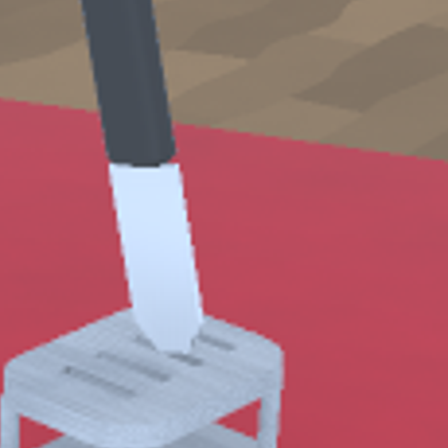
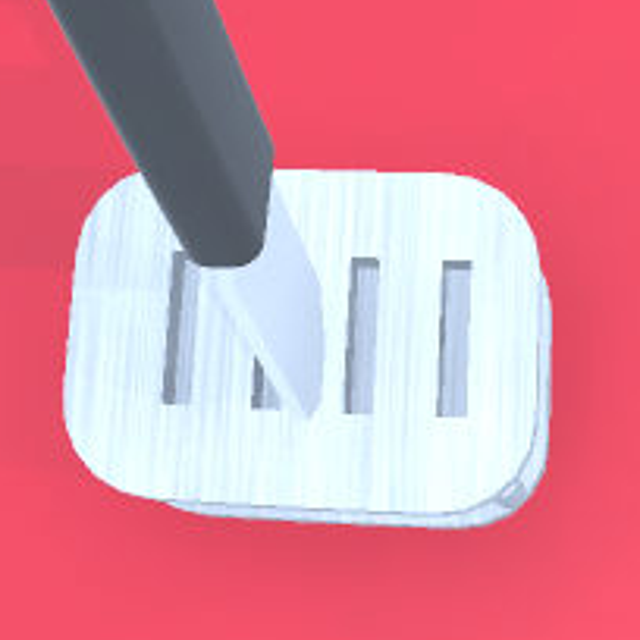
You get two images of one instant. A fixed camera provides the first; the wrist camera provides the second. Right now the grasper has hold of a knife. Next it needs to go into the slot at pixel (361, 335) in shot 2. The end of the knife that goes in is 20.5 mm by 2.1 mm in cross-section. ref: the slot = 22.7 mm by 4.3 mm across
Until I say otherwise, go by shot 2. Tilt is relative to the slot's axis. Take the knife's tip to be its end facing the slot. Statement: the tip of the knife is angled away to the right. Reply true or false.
true
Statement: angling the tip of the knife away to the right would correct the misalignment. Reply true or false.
false
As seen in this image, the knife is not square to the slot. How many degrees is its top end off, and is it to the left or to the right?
2 degrees, to the left
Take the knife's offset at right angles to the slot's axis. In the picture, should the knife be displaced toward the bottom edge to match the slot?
No
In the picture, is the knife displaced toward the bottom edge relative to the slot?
Yes
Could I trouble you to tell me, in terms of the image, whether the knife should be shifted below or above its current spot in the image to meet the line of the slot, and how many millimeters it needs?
Above, 6 mm
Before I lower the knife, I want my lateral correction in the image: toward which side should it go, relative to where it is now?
The right.
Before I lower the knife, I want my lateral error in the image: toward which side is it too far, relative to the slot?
The left.
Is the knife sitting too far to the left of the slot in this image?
Yes
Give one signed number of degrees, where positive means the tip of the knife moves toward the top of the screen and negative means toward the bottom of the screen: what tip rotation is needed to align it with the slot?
14
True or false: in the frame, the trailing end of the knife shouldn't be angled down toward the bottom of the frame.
False
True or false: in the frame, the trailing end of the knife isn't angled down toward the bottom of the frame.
True
